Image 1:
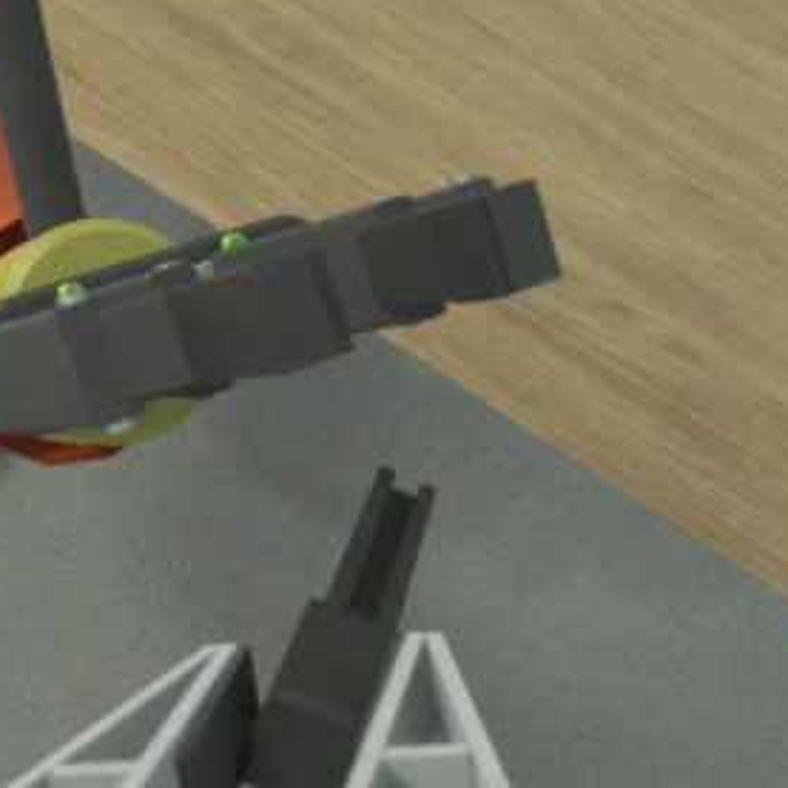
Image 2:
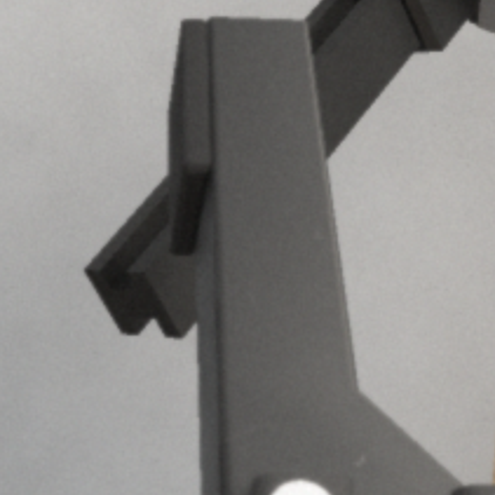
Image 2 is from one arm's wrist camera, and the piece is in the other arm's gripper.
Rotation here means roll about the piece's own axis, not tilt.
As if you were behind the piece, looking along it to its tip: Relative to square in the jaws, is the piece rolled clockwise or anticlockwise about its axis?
clockwise
